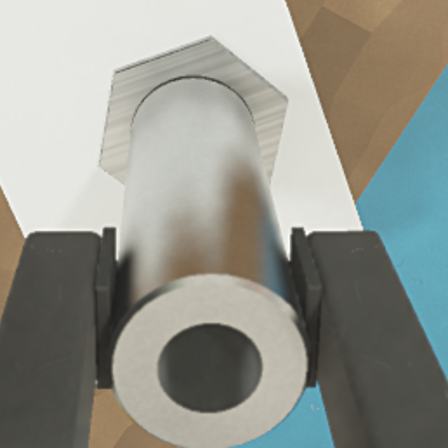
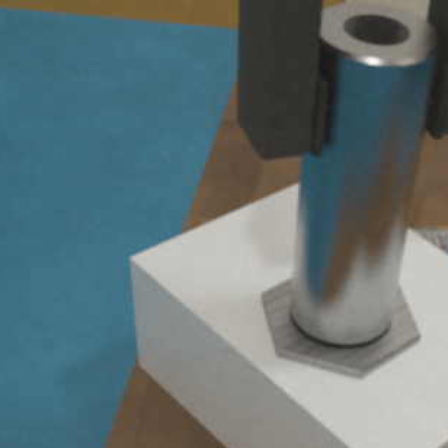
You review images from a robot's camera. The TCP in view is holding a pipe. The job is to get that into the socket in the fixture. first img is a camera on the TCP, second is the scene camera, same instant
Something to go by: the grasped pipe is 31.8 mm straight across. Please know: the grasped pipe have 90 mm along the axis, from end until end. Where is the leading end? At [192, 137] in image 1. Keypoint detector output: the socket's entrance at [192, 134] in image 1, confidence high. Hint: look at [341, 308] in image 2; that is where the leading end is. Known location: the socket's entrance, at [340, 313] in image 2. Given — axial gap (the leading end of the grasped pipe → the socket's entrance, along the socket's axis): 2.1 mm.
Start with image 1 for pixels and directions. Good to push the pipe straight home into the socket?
Yes. It's lined up and straight, so push it straight in.

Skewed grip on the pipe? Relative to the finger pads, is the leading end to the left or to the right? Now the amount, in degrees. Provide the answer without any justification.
0°
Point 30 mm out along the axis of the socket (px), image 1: [196, 187]
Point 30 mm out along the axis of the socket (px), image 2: [350, 236]
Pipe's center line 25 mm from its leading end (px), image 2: [349, 244]
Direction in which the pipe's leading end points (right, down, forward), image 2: [-0.13, 0.71, 0.69]
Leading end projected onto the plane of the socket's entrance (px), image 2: [341, 313]
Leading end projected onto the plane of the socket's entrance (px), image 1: [192, 134]
